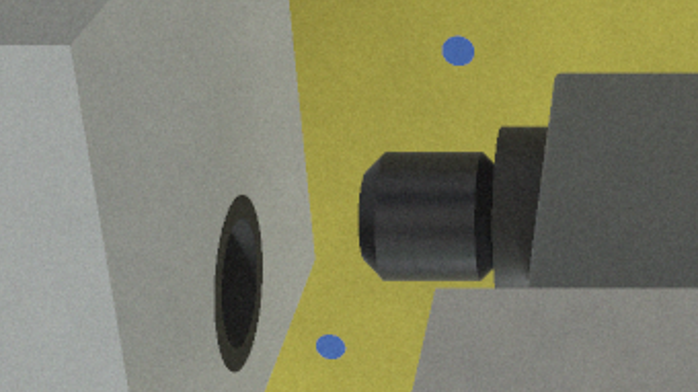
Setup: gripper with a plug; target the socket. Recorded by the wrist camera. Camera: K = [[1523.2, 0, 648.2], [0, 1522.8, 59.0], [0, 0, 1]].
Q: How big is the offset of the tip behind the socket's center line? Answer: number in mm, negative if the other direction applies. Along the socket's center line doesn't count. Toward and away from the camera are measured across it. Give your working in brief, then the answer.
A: Tip at (366, 215), socket at (239, 282)
Gap along the axis ≈ 14.1 mm
Pushed straight in, it lands at (231, 214)
Its miss has a component of 11.3 px toward the viewer
Scale that way ≈ 2.59 px/mm
Offset = 11.3 / 2.59 = 4.4 mm
=> -4.4
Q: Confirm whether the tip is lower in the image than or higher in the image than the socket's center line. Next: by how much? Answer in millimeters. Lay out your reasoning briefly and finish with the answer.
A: Tip at (366, 215), socket at (239, 282)
Gap along the axis ≈ 14.1 mm
Pushed straight in, it lands at (231, 214)
Its miss has a component of 67.9 px toward the top of the picture
Scale that way ≈ 9.58 px/mm
Offset = 67.9 / 9.58 = 7.1 mm
=> Higher, 7.1 mm
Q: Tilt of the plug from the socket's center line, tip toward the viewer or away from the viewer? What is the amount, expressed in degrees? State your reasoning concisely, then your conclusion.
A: Tip at (366, 215)
10 mm back along its center line: (462, 215)
If it were straight, that would be at (462, 216)
The difference has a component of 0.0 px away from the viewer
At about 1.22 px/mm, that's 0.0 / 1.22 = 0.0 mm
Its tail end leans asin(0.0 / 10) = 0° that way
=> 0°
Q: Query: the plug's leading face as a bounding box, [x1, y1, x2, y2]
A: [358, 171, 374, 261]
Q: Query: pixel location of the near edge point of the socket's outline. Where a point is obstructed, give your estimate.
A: (221, 284)
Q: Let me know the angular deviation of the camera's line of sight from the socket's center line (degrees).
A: 75°
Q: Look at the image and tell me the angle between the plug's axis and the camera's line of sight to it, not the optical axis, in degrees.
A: 80°
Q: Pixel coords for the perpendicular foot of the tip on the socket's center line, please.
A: (372, 283)
